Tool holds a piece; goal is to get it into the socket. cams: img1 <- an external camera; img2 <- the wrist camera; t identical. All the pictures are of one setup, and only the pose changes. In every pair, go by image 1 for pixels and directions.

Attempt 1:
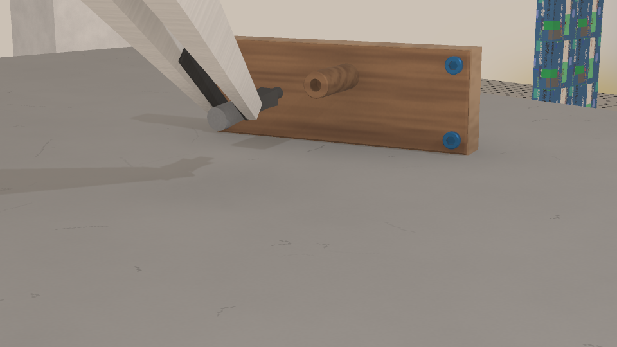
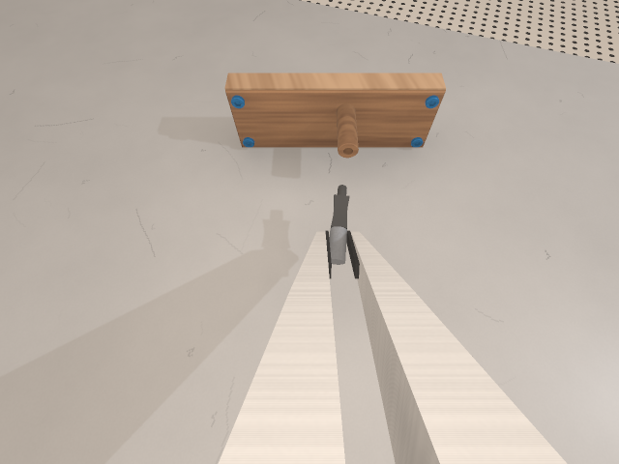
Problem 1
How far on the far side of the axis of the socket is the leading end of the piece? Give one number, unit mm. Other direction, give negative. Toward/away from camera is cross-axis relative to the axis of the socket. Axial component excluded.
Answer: 3.5
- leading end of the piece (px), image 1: x=278, y=92
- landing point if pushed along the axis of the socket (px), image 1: x=306, y=84
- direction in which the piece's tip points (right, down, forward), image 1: [0.54, -0.31, 0.78]

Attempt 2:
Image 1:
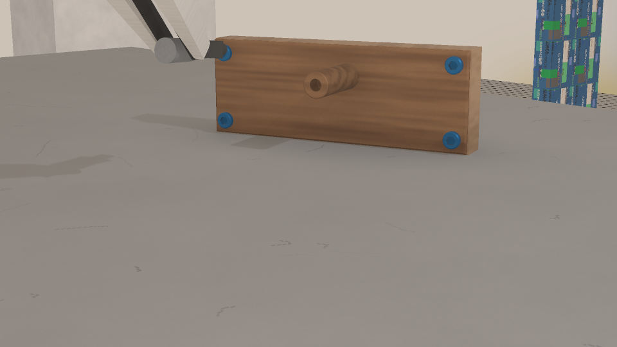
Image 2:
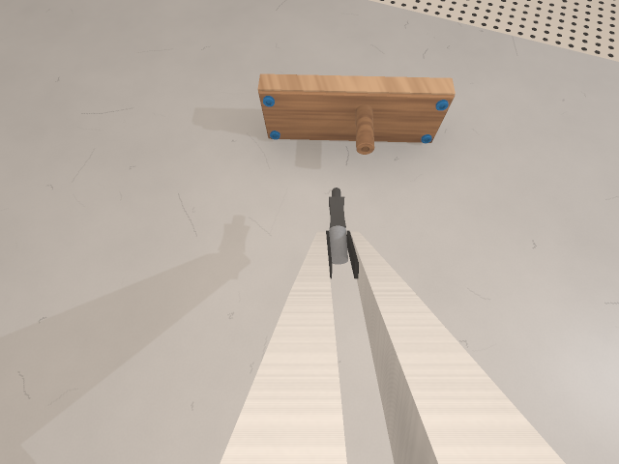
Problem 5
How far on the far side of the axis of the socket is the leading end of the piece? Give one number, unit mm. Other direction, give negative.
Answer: 12.6
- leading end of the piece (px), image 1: x=222, y=49
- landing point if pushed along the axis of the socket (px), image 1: x=274, y=39
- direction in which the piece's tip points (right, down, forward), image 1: [0.42, -0.13, 0.90]
